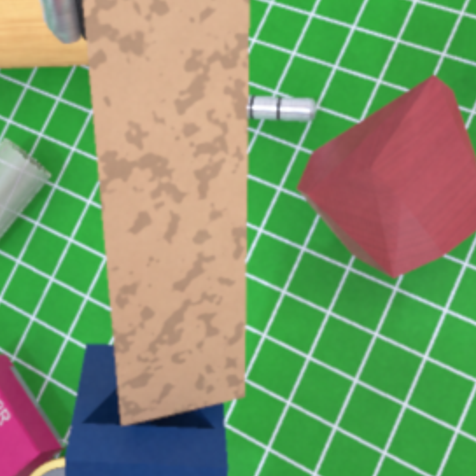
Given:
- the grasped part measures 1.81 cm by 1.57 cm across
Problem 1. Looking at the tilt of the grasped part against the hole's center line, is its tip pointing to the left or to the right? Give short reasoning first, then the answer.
Tip at (173, 389)
50 mm back along its center line: (158, 60)
If it were straight, that would be at (187, 57)
The difference has a component of 28.6 px to the left
At about 8.57 px/mm, that's 28.6 / 8.57 = 3.3 mm
Its back end leans asin(3.3 / 50) = 4° that way, so its tip points to the right
Answer: right
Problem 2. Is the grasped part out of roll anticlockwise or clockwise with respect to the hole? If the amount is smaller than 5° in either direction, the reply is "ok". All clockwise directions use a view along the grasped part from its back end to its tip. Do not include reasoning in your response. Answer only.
anticlockwise
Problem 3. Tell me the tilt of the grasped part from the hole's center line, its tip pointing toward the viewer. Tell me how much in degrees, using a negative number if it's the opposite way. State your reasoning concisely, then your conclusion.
Tip at (173, 389)
50 mm back along its center line: (158, 60)
If it were straight, that would be at (187, 57)
The difference has a component of 2.8 px toward the viewer
At about 2.4 px/mm, that's 2.8 / 2.4 = 1.2 mm
Its back end leans asin(1.2 / 50) = 1° that way, so its tip points away from the viewer
Answer: -1
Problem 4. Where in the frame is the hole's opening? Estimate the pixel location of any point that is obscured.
(149, 399)
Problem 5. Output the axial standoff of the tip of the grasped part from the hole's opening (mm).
1.3 mm
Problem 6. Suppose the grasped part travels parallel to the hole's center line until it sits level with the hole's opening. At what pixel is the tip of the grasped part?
(173, 396)
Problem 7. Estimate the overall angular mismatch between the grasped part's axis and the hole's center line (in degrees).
4°
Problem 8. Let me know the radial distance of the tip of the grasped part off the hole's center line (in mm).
3.5 mm
